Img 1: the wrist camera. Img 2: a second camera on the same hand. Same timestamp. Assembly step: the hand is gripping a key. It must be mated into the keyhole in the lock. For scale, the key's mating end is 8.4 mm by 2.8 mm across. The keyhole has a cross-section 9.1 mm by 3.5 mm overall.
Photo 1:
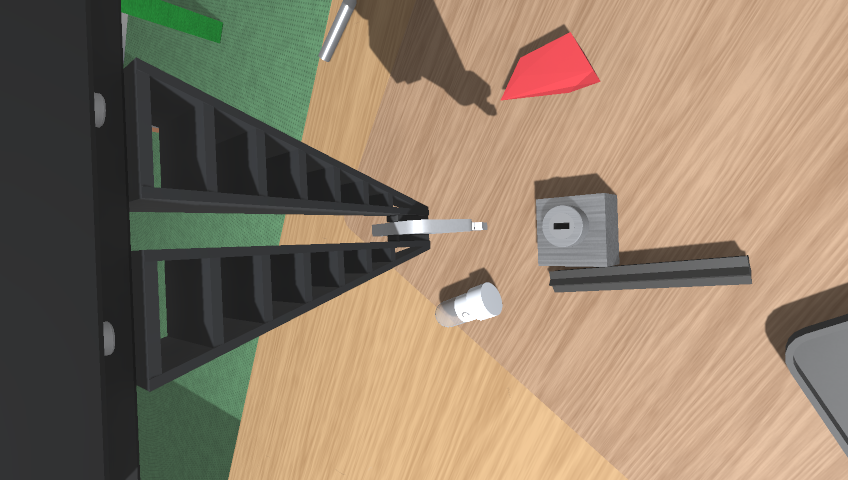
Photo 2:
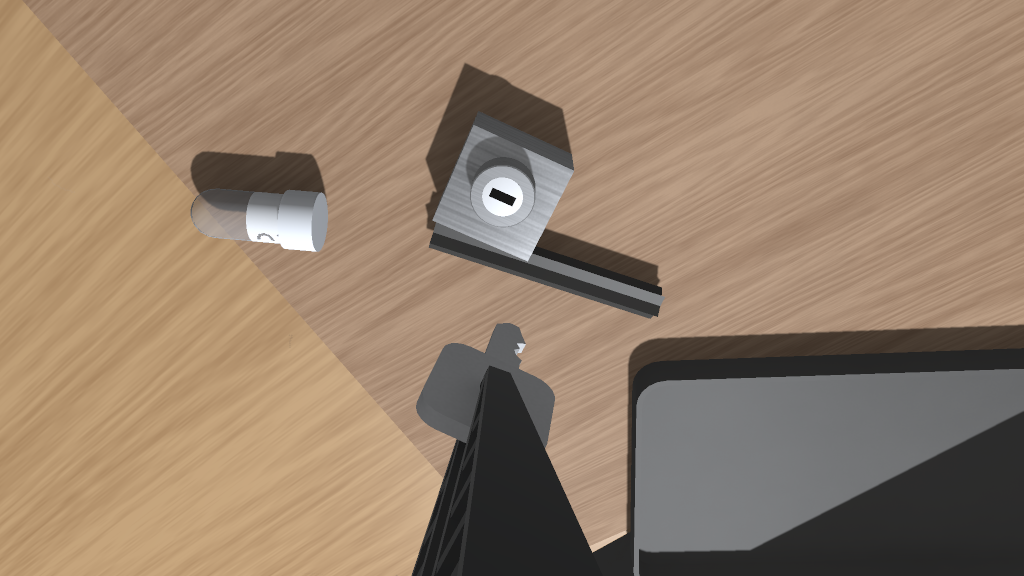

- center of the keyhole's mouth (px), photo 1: [561, 226]
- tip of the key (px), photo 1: [484, 226]
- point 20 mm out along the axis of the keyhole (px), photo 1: [545, 226]
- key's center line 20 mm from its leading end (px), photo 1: [447, 227]
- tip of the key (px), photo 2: [512, 329]
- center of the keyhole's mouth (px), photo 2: [502, 197]
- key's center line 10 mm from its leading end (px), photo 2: [506, 349]
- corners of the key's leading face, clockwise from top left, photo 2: [510, 322], [519, 327], [514, 336], [505, 331]
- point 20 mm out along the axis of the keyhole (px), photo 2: [499, 217]
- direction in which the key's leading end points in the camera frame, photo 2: [0.15, -0.41, 0.90]
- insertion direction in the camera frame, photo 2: [0.03, -0.45, 0.89]
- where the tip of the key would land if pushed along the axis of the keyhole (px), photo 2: [521, 206]
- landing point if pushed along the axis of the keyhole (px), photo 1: [574, 226]
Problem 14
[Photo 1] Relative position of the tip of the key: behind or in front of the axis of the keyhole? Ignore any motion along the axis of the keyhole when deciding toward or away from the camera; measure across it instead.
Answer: in front
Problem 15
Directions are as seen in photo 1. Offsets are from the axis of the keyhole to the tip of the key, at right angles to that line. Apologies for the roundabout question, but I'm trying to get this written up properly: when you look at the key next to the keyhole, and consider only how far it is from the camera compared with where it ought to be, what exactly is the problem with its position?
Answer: It's too close to the camera
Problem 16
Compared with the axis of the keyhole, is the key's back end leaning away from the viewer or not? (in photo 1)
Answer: yes
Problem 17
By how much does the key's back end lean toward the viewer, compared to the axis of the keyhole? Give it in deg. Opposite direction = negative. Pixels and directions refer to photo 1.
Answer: -7
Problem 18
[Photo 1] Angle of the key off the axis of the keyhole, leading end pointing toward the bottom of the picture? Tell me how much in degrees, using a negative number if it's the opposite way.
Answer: -1
